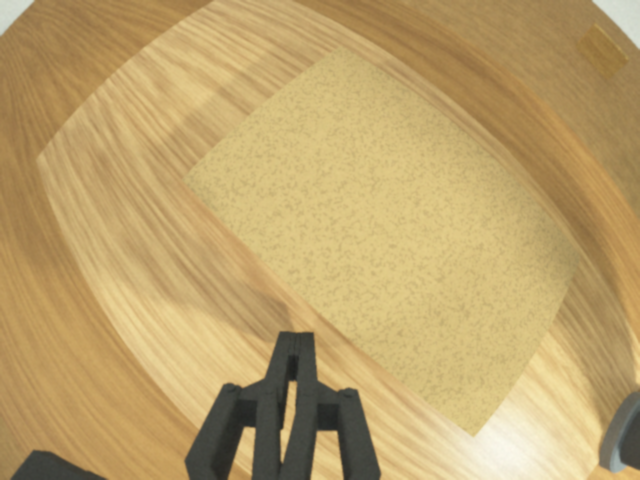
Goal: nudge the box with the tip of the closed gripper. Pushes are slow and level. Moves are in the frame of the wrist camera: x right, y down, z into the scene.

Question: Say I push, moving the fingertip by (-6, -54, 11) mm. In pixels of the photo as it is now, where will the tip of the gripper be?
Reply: (285, 242)

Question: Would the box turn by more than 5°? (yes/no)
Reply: yes
